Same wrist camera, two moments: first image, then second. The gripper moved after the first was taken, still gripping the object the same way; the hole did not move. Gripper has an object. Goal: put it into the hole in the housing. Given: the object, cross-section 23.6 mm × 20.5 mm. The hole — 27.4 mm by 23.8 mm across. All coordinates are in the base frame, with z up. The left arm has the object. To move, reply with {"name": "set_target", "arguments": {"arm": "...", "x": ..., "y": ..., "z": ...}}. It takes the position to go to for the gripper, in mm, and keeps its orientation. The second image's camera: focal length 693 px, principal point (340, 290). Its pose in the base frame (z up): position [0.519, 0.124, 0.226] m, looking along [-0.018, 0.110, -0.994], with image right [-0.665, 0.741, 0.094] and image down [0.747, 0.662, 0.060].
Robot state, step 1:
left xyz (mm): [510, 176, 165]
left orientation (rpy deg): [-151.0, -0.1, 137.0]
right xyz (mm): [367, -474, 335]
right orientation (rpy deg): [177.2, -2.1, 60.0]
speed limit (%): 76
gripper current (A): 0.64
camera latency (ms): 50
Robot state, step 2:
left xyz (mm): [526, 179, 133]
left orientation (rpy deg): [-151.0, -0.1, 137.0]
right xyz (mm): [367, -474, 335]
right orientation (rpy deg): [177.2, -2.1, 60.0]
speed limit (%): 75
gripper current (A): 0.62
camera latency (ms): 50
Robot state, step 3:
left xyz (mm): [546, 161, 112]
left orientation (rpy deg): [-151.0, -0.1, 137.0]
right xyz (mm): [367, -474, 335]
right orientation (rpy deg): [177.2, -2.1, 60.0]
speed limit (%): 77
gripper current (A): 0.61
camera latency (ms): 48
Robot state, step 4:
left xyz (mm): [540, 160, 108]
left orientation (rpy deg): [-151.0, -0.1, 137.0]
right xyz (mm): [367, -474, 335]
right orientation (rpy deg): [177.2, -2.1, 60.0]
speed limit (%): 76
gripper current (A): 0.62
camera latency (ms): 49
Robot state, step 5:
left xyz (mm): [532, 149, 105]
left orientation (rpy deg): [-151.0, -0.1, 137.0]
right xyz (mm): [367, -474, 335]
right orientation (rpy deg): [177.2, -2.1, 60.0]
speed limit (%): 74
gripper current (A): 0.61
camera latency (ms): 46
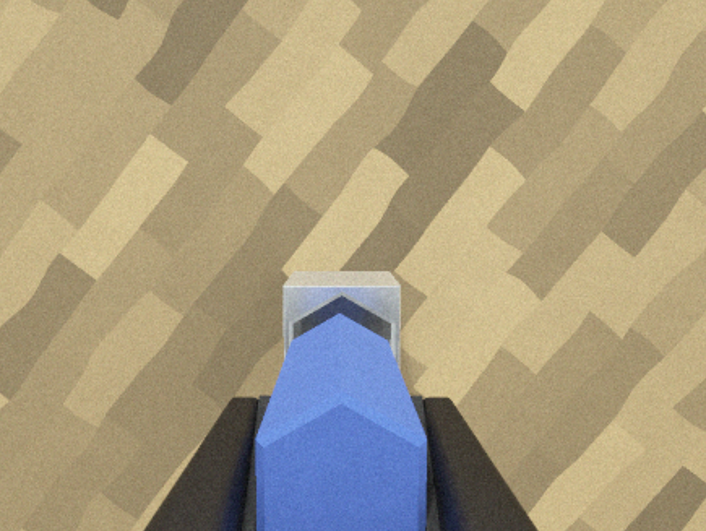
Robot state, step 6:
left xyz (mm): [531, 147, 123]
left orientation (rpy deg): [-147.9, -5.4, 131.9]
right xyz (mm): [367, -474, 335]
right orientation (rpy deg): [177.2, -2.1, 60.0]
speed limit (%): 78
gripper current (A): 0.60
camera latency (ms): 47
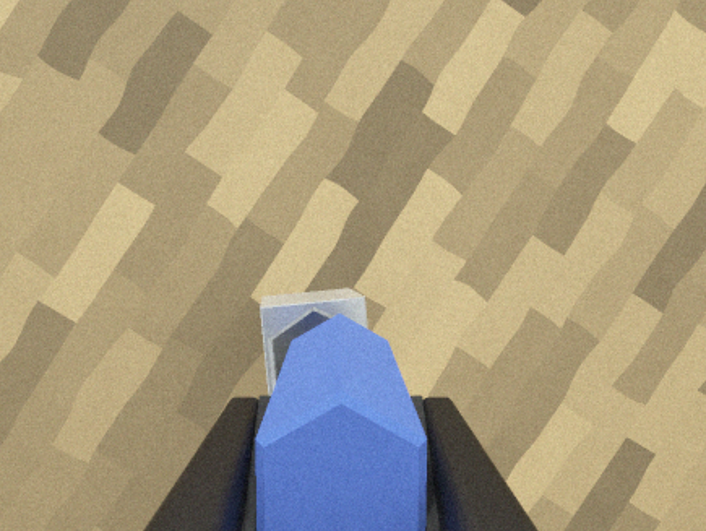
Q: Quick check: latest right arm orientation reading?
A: [177.2, -2.1, 60.0]
